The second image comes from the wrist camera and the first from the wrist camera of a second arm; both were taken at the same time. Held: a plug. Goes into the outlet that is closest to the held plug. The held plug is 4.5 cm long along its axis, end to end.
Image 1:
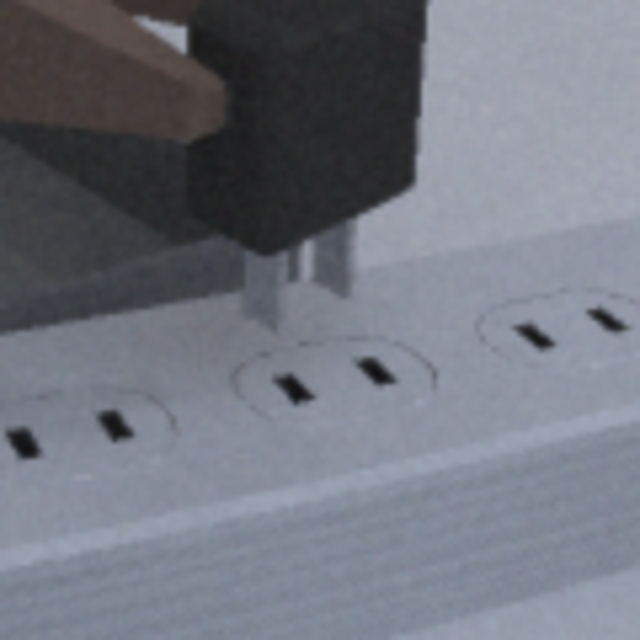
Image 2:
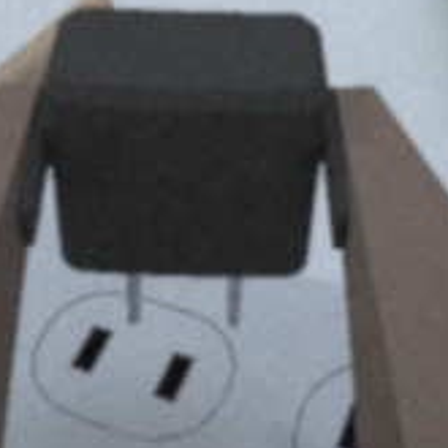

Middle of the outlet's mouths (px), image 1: (335, 379)
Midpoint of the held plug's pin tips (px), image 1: (298, 307)
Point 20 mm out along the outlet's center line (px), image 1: (338, 250)
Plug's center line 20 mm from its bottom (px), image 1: (303, 175)
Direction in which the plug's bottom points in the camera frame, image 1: [-0.04, 0.89, 0.46]
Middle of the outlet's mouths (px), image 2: (132, 363)
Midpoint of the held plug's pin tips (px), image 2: (184, 309)
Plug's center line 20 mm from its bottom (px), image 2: (185, 210)
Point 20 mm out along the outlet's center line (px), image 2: (118, 290)
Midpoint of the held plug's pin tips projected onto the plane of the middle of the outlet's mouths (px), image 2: (189, 360)
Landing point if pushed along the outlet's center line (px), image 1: (297, 401)
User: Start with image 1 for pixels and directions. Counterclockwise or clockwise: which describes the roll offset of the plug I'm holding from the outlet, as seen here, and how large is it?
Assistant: Counterclockwise, 21°.
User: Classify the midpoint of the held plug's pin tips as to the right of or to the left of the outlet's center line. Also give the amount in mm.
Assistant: 5.2 mm left
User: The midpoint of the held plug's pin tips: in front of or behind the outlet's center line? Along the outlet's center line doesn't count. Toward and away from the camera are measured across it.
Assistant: In front
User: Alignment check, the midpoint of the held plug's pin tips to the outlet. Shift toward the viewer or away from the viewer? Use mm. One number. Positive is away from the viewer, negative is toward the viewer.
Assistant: 6.2
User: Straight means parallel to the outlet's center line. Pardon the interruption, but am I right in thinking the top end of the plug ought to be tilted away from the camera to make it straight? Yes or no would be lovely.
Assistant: Yes
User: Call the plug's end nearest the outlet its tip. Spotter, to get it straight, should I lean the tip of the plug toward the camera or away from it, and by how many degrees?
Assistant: Toward the camera, 6°
